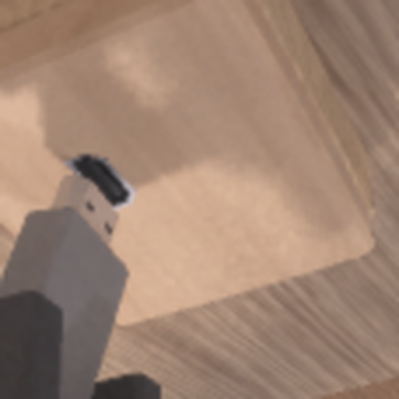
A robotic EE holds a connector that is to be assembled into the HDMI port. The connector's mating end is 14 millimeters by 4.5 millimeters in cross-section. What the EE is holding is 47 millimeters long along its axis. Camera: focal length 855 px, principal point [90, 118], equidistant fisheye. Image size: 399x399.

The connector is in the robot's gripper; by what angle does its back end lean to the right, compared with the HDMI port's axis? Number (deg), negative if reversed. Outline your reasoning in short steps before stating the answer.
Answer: Leading end at [95, 198]
10 mm back along its center line: [78, 246]
If it were straight, that would be at [94, 247]
The difference has a component of 16.3 px to the left
At about 6.1 px/mm, that's 16.3 / 6.1 = 2.7 mm
Its back end leans asin(2.7 / 10) = 16° that way, so its leading end points to the right
Answer: -16

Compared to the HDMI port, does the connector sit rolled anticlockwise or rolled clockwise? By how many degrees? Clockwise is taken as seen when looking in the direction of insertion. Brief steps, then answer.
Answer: Across its leading end, its midline runs from [84, 200] to [106, 197]
Matched to the HDMI port, that would run from [84, 199] to [106, 197]
So it's rolled about 1° anticlockwise
Answer: 1° anticlockwise

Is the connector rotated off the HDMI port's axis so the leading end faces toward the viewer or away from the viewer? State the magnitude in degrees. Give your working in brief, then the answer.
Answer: Leading end at [95, 198]
10 mm back along its center line: [78, 246]
If it were straight, that would be at [94, 247]
The difference has a component of 1.5 px away from the viewer
At about 3.39 px/mm, that's 1.5 / 3.39 = 0.4 mm
Its back end leans asin(0.4 / 10) = 2° that way, so its leading end points toward the viewer
Answer: 2° toward

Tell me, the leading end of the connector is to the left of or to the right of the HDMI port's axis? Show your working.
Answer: Leading end at [95, 198], HDMI port at [104, 181]
Gap along the axis ≈ 3.1 mm
Pushed straight in, it lands at [95, 184]
Its miss has a component of 9.1 px to the left
Scale that way ≈ 5.79 px/mm
Offset = 9.1 / 5.79 = 1.6 mm
Answer: left

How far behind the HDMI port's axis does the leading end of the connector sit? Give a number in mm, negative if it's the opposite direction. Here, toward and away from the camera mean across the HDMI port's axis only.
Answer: 0.8

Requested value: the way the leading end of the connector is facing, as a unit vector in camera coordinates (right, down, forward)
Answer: [0.28, -0.74, 0.62]

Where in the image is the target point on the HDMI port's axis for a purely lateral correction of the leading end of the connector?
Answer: [104, 195]
